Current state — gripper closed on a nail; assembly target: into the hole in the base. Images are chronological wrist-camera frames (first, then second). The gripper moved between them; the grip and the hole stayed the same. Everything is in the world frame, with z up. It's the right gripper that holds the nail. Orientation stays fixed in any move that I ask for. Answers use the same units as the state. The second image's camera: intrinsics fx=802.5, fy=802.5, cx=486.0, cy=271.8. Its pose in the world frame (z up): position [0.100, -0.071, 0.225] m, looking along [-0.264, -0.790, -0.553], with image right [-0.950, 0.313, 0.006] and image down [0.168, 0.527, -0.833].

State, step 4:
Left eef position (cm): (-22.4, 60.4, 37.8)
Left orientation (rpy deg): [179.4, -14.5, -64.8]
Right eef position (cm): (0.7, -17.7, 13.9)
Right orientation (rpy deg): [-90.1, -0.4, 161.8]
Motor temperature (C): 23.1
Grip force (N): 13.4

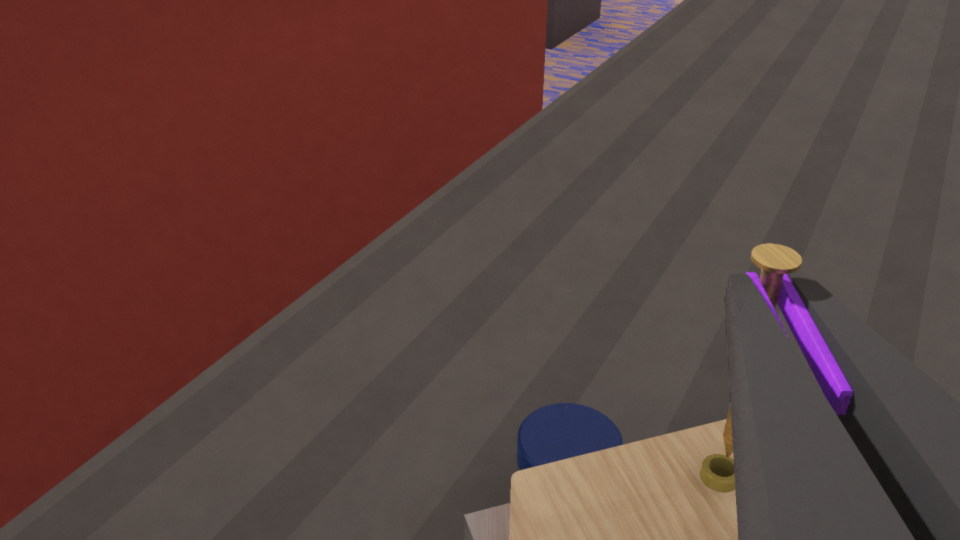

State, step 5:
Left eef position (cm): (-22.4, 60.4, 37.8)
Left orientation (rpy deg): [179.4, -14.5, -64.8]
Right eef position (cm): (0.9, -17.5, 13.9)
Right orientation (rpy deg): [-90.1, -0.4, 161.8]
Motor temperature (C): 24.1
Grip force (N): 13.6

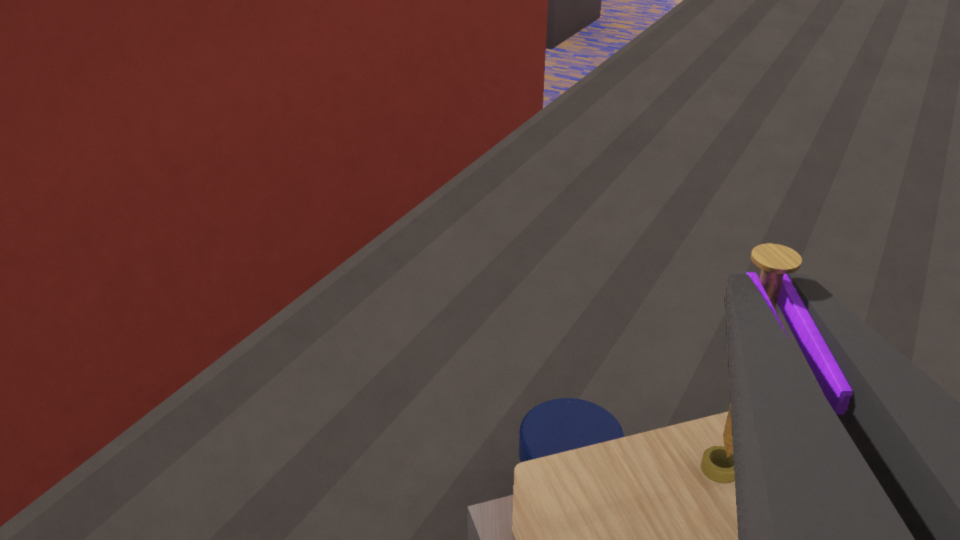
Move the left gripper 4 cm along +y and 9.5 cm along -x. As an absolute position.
(-31.9, 64.4, 37.8)

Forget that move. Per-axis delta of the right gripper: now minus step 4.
(0.2, 0.2, 0.0)
